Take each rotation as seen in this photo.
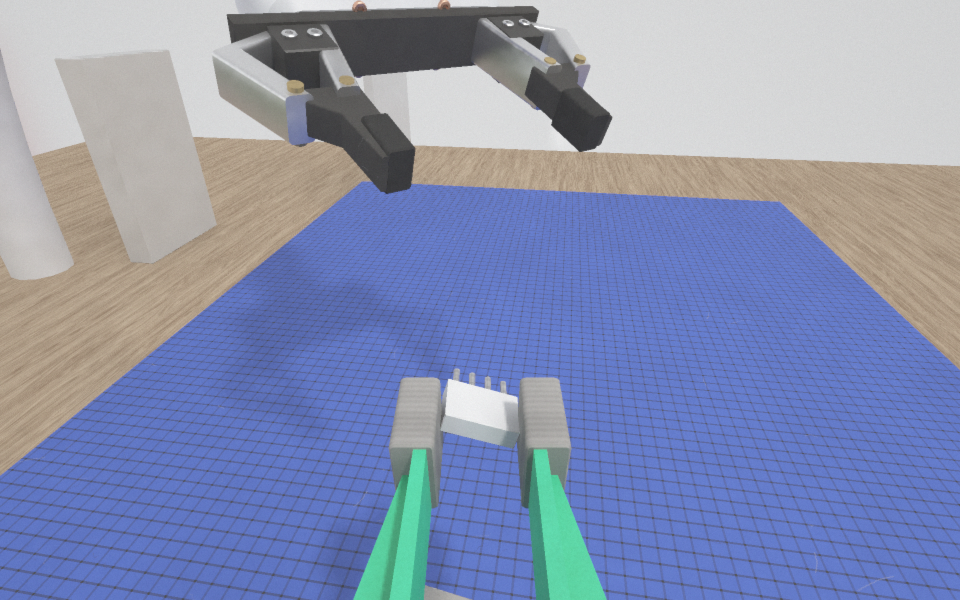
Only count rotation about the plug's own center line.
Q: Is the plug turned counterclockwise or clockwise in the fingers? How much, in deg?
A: Clockwise, 18°
